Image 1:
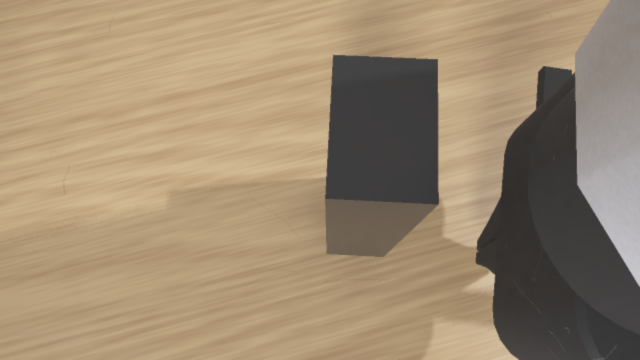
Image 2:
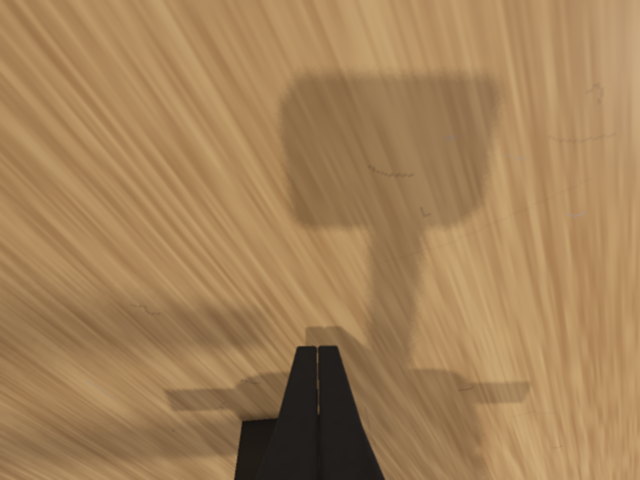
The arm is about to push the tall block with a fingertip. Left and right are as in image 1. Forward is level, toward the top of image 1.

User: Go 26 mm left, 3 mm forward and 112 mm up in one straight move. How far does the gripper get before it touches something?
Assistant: All the way
